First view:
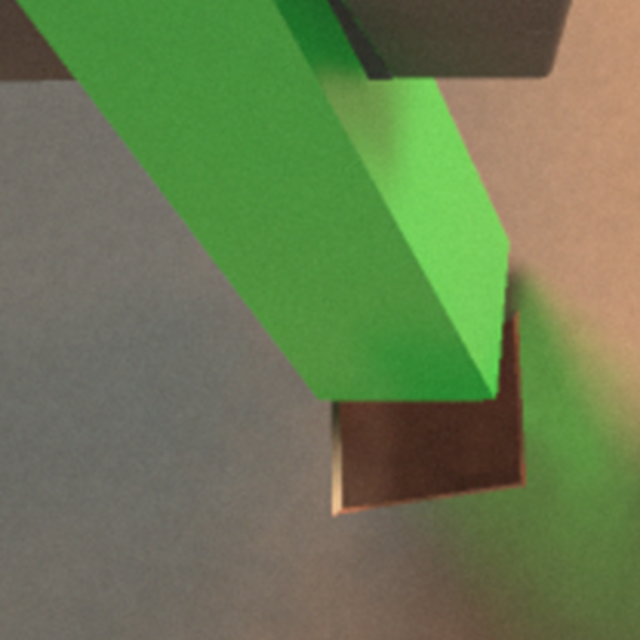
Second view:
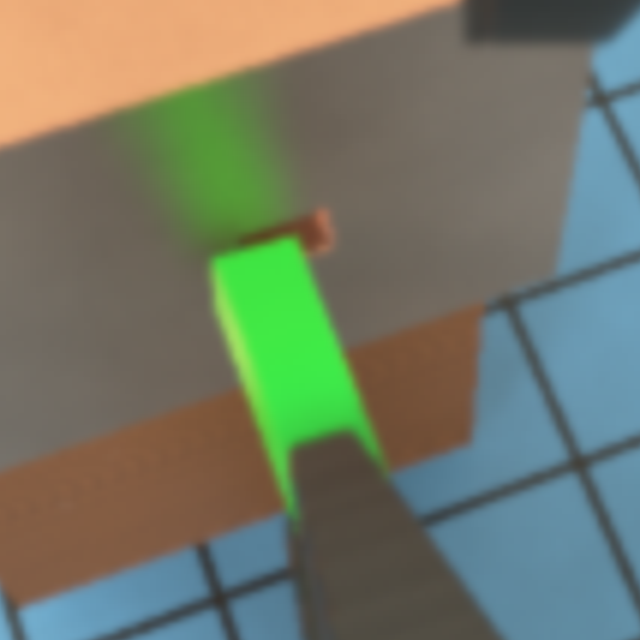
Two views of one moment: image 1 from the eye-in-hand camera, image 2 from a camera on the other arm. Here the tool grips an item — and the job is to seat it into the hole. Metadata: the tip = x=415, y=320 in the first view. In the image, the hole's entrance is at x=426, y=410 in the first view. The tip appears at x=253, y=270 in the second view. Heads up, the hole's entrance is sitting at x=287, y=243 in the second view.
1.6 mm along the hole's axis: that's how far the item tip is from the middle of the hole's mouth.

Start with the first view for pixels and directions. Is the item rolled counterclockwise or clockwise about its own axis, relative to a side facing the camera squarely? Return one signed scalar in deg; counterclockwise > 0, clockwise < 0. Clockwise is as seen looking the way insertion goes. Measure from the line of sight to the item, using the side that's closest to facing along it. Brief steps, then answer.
Across its tip, its midline runs from x=328, y=321 to x=502, y=319
Square to the camera, that would run from x=337, y=363 to x=492, y=278
So it's rolled about 32° clockwise
Final answer: -32
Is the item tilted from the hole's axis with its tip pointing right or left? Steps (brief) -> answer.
Tip at x=415, y=320
20 mm back along its center line: x=285, y=101
If it were straight, that would be at x=250, y=107
The difference has a component of 33.6 px right
At about 25.48 px/mm, that's 33.6 / 25.48 = 1.3 mm
Its rear end leans asin(1.3 / 20) = 4° that way, so its tip points left
Final answer: Left
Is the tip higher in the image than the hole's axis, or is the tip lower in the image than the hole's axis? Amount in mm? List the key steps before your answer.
Tip at x=415, y=320, hole at x=426, y=410
Gap along the axis ≈ 1.6 mm
Pushed straight in, it lands at x=426, y=334
Its miss has a component of 76.9 px up in the image
Scale that way ≈ 19.61 px/mm
Offset = 76.9 / 19.61 = 3.9 mm
Final answer: 3.9 mm higher
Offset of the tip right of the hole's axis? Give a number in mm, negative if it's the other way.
-0.4
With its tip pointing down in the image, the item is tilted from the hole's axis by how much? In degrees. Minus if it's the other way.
1
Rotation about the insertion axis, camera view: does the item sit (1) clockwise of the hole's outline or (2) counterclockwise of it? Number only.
1
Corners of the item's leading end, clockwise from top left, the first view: x=338, y=243, x=509, y=242, x=495, y=399, x=319, y=401
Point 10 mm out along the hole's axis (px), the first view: x=353, y=323
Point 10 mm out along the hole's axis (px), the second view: x=321, y=331
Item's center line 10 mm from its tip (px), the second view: x=286, y=356
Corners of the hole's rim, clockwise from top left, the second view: x=242, y=238, x=325, y=210, x=329, y=248, x=250, y=275
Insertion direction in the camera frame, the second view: [-0.37, -0.86, 0.36]
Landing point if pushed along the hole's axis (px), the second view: x=248, y=256
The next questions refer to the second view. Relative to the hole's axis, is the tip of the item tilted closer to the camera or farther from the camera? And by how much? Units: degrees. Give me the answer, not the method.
4° farther
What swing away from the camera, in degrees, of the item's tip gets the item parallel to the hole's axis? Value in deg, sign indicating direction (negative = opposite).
-4
